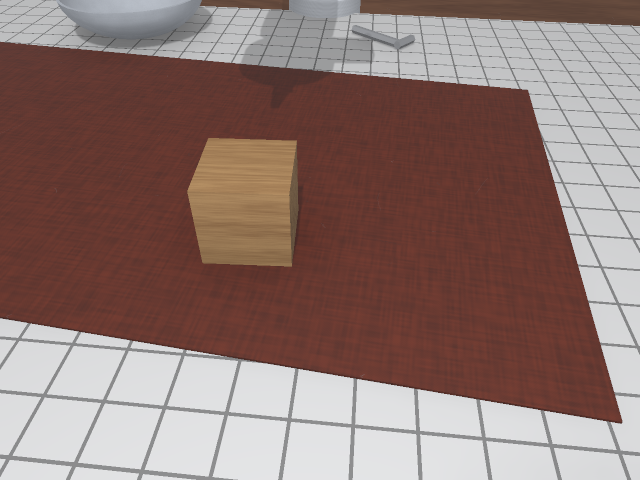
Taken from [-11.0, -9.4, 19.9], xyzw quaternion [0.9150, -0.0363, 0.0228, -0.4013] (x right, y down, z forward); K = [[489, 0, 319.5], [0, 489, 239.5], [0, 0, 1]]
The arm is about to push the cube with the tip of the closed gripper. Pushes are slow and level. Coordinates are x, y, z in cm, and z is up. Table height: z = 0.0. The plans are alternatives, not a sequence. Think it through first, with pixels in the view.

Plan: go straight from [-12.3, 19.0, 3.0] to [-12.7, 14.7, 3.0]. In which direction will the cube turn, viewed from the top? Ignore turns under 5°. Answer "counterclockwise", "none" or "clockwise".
Center of mass: [249, 201]
Path: [260, 139] to [252, 177]
The line of the push goes through the center of mass.
That leaves almost no lever to turn it.
Answer: none

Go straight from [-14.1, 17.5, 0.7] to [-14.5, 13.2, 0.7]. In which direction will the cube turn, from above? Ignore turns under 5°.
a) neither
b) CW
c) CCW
Center of mass: [249, 201]
Path: [235, 181] to [224, 224]
Looking along the push, its line passes 1.7 cm right of the center of mass.
Pushing on the right turns it counterclockwise.
Answer: c

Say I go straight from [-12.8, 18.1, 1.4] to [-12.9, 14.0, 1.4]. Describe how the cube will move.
Center of mass: [249, 201]
Path: [254, 166] to [251, 205]
The line of the push goes through the center of mass.
That leaves almost no lever to turn it.
Answer: It slides along with almost no turn.
